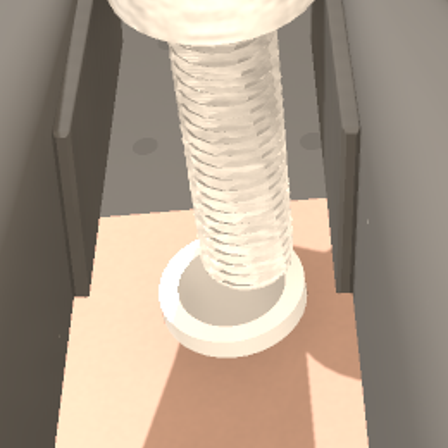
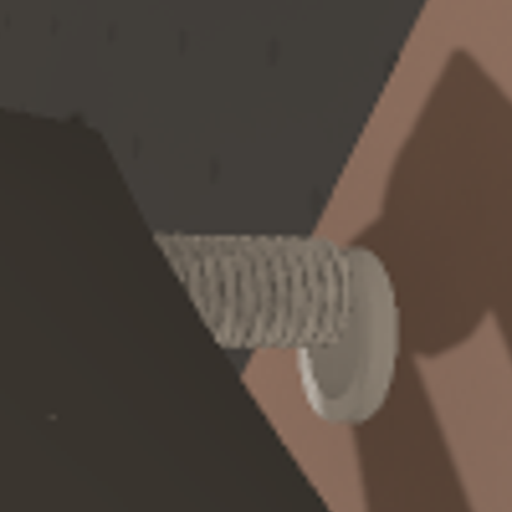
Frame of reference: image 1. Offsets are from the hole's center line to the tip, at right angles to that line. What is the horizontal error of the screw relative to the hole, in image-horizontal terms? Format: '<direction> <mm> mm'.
right 2.3 mm

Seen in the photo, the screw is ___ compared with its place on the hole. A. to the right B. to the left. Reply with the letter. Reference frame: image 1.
A

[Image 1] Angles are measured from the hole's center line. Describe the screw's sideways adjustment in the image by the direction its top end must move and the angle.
Left, 3°

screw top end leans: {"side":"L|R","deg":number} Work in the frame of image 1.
{"side":"R","deg":3}

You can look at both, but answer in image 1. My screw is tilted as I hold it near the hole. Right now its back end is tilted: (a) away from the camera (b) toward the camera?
b

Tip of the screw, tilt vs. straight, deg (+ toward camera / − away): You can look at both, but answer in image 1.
-4°

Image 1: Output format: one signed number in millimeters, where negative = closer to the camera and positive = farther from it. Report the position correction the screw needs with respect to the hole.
-2.9
